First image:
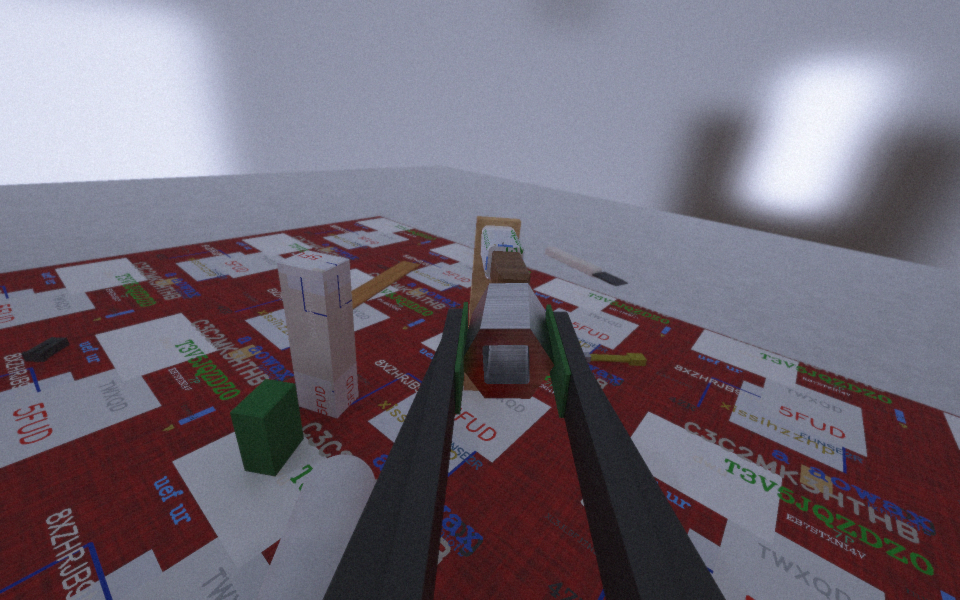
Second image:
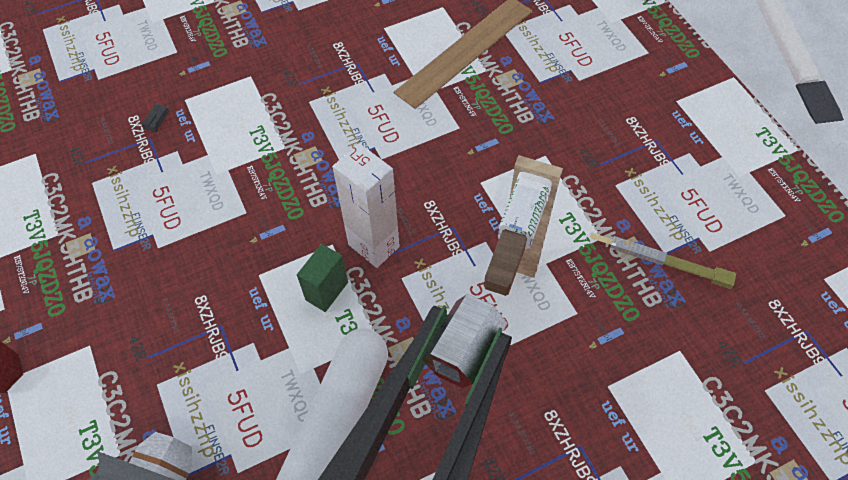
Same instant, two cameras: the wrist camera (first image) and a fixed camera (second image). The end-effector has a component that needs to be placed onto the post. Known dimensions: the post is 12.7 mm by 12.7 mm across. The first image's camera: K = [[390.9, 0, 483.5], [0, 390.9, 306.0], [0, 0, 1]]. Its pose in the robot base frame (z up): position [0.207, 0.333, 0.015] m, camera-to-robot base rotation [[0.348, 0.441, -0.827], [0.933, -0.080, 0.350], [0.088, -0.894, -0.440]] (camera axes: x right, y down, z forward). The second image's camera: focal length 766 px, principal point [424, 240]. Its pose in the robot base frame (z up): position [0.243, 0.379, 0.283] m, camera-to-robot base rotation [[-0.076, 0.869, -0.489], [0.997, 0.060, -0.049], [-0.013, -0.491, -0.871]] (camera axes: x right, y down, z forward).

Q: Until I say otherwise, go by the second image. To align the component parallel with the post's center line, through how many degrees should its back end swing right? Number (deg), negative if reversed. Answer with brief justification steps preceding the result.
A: Leading end at [481, 311]
30 mm back along its center line: [451, 363]
If it were straight, that would be at [460, 368]
The difference has a component of 10.3 px left
At about 2.21 px/mm, that's 10.3 / 2.21 = 4.7 mm
Its back end leans asin(4.7 / 30) = 9° that way, so its leading end points right
So: +9
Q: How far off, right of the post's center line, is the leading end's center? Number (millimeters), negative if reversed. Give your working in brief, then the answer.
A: Leading end at [481, 311], post at [495, 288]
Gap along the axis ≈ 11.8 mm
Pushed straight on, it lands at [489, 290]
Its miss has a component of 5.1 px left
Scale that way ≈ 2.11 px/mm
Offset = 5.1 / 2.11 = 2.4 mm
So: -2.4
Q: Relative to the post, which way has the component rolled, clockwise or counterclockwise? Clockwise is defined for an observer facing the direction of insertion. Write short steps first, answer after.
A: Across its leading end, its midline runs from [458, 301] to [506, 321]
Matched to the post, that would run from [458, 299] to [506, 323]
So it's rolled about 8° counterclockwise
So: Counterclockwise
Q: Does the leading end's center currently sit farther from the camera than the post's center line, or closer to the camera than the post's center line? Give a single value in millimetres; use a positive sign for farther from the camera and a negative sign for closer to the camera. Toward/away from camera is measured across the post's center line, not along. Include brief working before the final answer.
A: The second image: leading end at [481, 311], post at [495, 288]
The first image: leading end at [509, 313], post at [513, 290]
Let g be the gap along the axis, d the offset away from the second image's camera, and s the offset to the right in the second image
s ≈ -2.4 mm
In the second image it looks 12.5 mm out along the axis: 0.9 g + 0.43 d = 12.5
In the first image it looks 7.3 mm out along the axis: 0.43 g + 0.79 d + 0.44 s = 7.3
Solving: g = 11.9 mm, d = 4.1 mm
So: +4.1
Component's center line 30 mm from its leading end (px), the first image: [506, 356]
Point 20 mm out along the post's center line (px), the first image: [521, 314]
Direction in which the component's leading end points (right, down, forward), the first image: [0.08, -0.42, 0.90]
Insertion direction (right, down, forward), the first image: [-0.07, -0.45, 0.89]
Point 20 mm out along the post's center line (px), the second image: [482, 324]
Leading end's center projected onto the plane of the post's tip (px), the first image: [505, 299]
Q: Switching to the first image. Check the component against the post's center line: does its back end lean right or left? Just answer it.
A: Left
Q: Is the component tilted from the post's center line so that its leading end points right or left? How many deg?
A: Right, 8°
